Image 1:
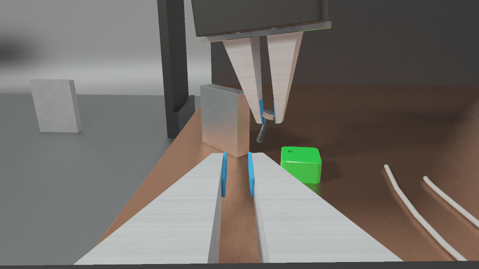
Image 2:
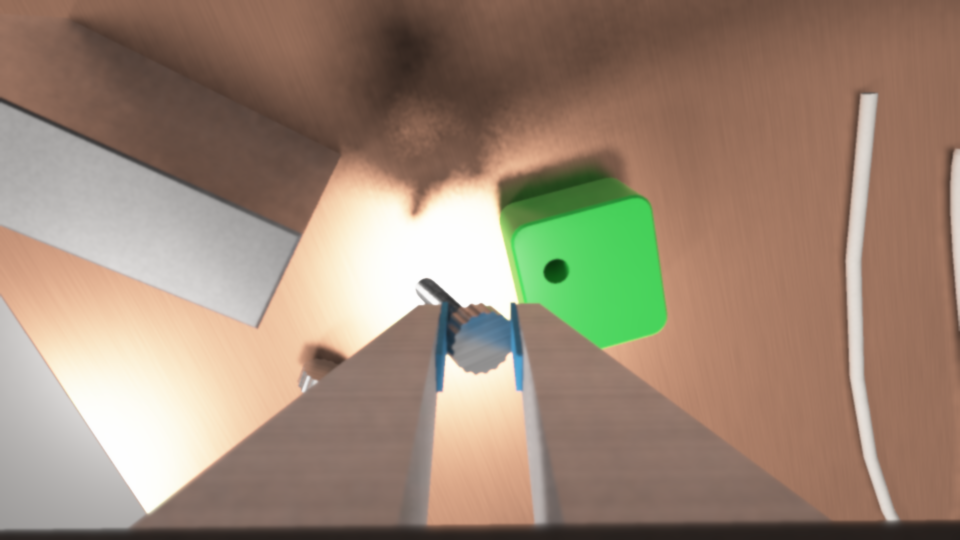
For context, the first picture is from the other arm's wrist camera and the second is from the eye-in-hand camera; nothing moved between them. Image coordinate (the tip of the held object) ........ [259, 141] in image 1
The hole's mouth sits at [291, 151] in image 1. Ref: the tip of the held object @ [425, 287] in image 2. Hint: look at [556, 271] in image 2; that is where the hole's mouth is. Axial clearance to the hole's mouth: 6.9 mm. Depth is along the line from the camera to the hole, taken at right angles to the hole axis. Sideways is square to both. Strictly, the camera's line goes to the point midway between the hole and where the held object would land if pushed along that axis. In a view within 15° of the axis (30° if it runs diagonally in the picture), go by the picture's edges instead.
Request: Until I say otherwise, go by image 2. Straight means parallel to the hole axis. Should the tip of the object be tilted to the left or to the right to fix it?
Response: The tip should be tilted to the right.
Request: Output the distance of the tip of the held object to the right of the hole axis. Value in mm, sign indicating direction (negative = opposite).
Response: -33.7
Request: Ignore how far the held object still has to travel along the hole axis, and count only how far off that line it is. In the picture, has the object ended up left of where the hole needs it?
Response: Yes
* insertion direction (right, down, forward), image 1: [0.00, 0.95, 0.32]
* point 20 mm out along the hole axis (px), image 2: [575, 299]
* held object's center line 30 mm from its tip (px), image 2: [474, 334]
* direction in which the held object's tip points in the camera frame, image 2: [-0.42, -0.31, 0.85]
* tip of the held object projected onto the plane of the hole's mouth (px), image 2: [424, 277]
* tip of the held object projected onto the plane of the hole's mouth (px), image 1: [258, 147]
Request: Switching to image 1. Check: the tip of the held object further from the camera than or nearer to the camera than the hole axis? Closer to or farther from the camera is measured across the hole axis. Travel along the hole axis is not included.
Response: further
